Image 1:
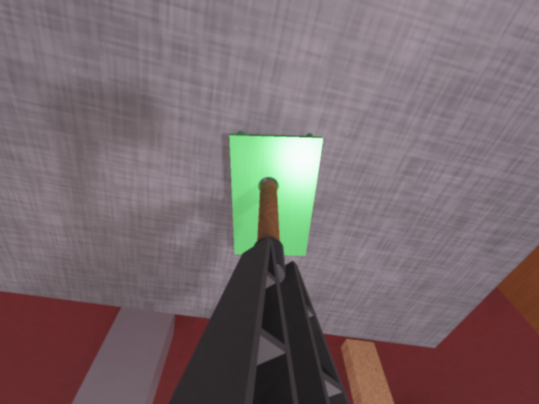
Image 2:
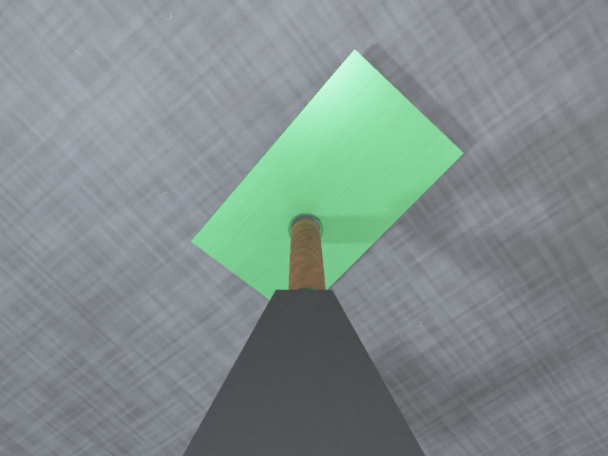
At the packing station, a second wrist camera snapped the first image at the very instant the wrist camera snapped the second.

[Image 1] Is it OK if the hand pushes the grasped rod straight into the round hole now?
Yes. It's lined up and straight, so push it straight in.

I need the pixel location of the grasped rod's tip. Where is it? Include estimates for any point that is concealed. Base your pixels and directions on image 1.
(268, 187)

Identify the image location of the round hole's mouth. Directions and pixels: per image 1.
(268, 186)

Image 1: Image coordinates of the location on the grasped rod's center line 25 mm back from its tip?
(268, 207)

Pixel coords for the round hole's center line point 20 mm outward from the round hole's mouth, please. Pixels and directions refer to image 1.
(268, 200)

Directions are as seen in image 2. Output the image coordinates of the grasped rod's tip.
(305, 232)

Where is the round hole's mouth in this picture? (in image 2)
(305, 229)

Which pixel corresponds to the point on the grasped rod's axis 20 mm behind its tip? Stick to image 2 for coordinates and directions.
(306, 251)

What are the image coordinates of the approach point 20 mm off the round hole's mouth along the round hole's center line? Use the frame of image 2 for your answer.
(305, 248)

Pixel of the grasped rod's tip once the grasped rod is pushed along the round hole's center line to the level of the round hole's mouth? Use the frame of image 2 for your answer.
(305, 229)

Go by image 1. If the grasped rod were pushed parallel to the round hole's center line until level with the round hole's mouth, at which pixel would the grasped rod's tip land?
(268, 185)
